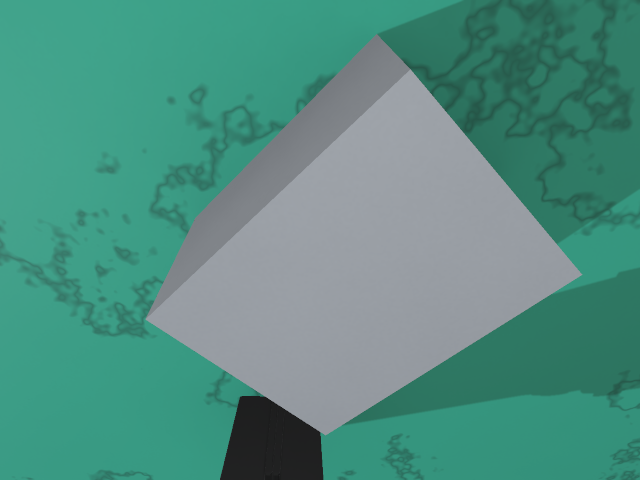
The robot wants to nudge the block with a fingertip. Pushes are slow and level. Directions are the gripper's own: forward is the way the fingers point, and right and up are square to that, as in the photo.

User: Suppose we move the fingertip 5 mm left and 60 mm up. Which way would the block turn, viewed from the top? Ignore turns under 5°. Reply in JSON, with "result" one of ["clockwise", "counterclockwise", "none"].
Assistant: {"result": "clockwise"}

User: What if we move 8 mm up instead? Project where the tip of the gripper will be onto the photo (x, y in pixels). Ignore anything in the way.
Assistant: (279, 402)

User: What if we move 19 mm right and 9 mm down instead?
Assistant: (340, 439)
